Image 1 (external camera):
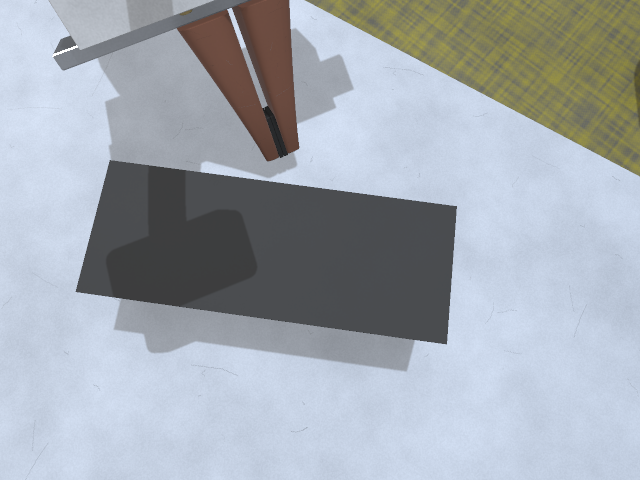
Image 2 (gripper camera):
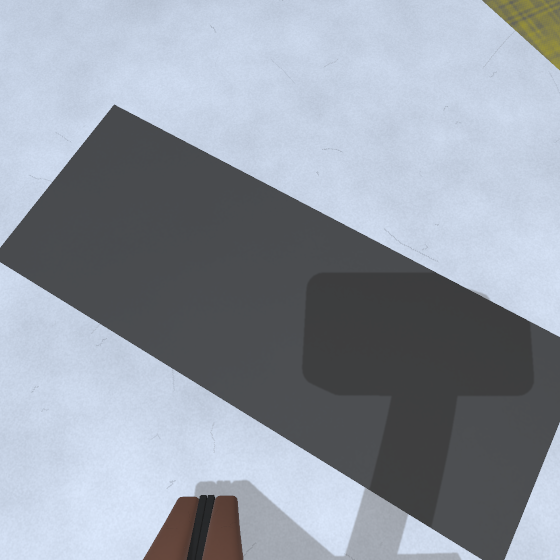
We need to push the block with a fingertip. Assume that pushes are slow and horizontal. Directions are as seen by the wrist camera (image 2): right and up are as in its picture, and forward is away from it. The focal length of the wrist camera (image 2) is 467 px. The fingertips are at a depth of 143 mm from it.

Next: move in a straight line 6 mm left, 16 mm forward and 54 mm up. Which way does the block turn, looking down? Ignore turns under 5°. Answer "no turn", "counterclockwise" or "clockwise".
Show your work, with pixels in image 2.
The push goes from [209, 510] to [197, 327].
In image 2, it goes mostly up.
The center of mass is at [279, 322]. Projected to the push's height, it's at [280, 331].
The push's line passes left of the center of mass.
Pushing up, left of the center of mass, turns it clockwise.
Answer: clockwise
